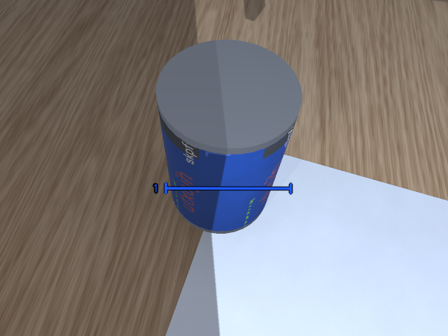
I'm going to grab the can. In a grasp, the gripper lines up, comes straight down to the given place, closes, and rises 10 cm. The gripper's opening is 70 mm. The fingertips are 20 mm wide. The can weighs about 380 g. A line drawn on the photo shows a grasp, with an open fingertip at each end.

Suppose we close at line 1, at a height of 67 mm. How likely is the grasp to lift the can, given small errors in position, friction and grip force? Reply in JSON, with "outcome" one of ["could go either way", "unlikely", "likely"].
{"outcome": "unlikely"}
